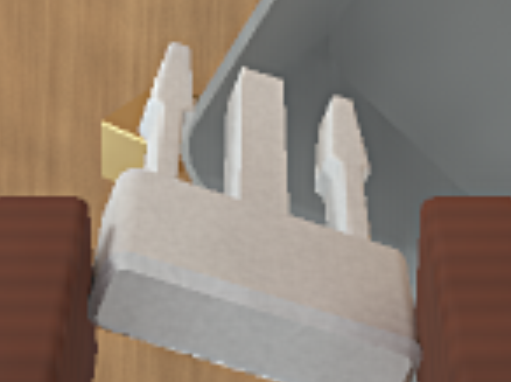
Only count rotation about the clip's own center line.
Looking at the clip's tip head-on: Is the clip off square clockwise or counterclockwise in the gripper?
Counterclockwise
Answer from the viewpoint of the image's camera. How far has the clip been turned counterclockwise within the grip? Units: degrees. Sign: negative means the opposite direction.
-20.3
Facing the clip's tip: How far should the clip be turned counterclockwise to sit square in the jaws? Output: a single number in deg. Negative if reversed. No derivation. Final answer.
-20.3
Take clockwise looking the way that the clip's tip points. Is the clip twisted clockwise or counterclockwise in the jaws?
Clockwise
